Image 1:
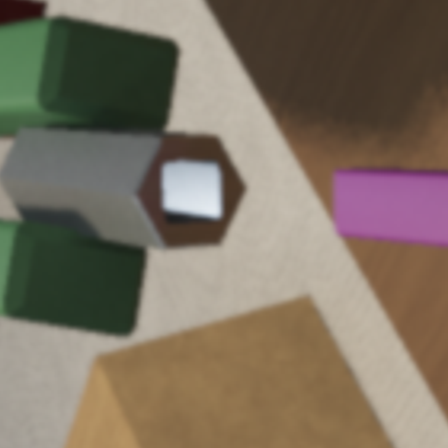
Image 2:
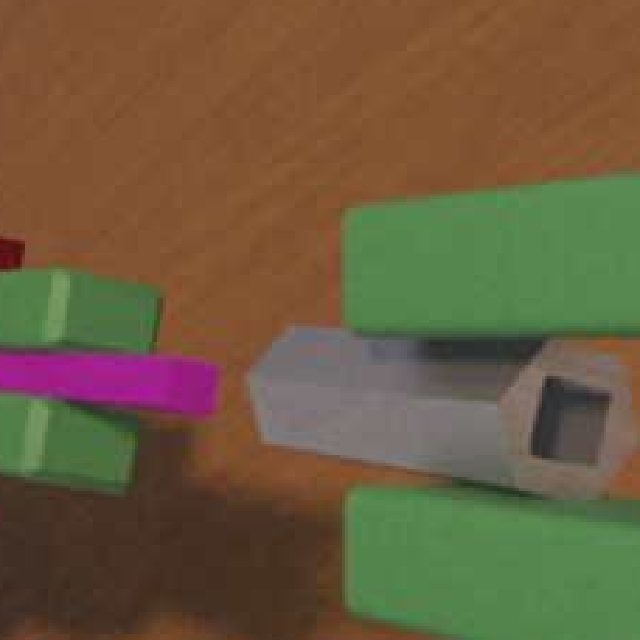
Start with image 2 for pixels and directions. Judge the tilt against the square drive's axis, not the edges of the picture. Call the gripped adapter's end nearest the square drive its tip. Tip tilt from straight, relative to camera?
2° away from the camera.
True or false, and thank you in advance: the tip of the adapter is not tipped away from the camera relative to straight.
False
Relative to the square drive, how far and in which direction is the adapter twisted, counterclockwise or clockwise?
It's twisted 2° clockwise.
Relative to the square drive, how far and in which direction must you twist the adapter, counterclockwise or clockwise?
Twist it 2° counterclockwise.
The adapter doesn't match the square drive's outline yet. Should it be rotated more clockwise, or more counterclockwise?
It should be rotated more counterclockwise.
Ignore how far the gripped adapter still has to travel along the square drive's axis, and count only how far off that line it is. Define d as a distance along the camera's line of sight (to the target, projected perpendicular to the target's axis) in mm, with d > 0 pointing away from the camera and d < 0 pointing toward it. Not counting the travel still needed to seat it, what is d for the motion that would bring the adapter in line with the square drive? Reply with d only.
3.9
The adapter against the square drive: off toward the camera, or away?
toward the camera
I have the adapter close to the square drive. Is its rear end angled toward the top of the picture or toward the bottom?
Bottom
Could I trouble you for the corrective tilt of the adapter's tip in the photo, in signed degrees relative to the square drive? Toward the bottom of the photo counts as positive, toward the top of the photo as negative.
+2°
